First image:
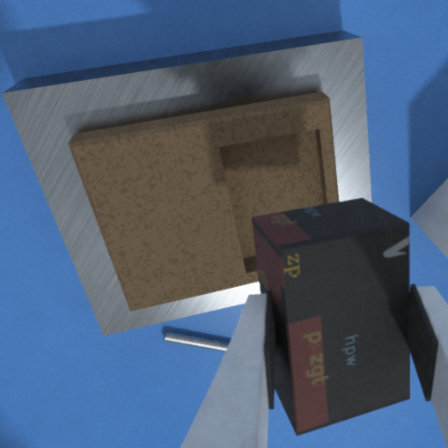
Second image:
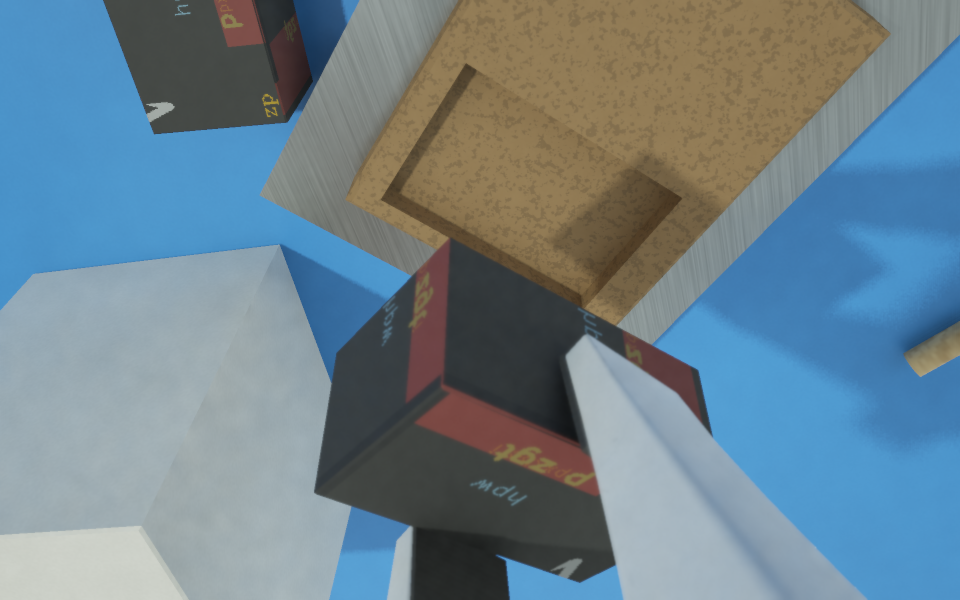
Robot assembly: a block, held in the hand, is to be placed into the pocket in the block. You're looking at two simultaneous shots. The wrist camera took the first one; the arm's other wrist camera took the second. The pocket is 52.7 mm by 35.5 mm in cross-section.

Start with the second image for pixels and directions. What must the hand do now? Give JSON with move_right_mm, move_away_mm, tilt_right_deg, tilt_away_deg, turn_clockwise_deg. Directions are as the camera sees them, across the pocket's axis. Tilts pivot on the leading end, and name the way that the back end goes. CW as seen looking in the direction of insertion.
{"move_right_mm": 1.0, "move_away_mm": 0.6, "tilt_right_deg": -3, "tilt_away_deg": -12, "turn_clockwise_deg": -5}
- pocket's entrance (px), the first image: (280, 205)
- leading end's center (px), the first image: (314, 289)
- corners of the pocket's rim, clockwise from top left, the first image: (219, 147), (319, 128), (332, 253), (246, 273)
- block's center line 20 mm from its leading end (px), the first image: (343, 323)
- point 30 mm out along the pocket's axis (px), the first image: (297, 244)
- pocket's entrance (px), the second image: (529, 199)
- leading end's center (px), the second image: (519, 359)
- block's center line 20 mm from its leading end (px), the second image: (522, 471)
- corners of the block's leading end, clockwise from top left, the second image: (450, 235), (698, 368), (569, 450), (336, 351)
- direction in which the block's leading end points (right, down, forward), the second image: [0.01, -0.74, 0.67]
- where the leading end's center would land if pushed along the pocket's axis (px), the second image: (525, 196)
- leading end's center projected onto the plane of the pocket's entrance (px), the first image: (281, 207)
